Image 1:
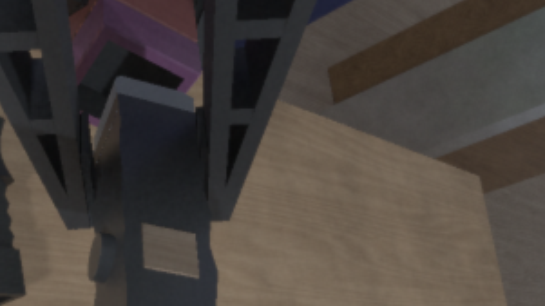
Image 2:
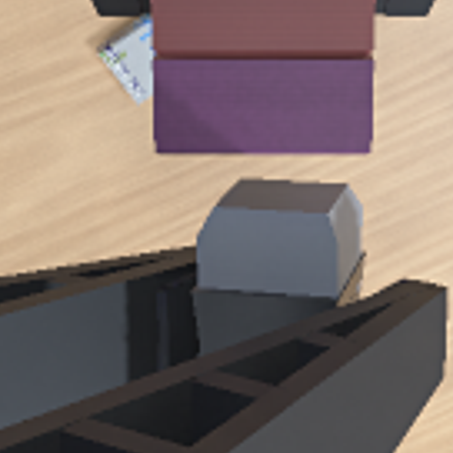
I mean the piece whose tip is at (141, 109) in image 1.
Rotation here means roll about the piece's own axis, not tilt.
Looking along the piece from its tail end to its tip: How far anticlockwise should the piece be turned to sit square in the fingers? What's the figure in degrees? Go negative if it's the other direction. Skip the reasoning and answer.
21
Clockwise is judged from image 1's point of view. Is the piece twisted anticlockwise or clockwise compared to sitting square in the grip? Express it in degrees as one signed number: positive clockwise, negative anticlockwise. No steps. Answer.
21
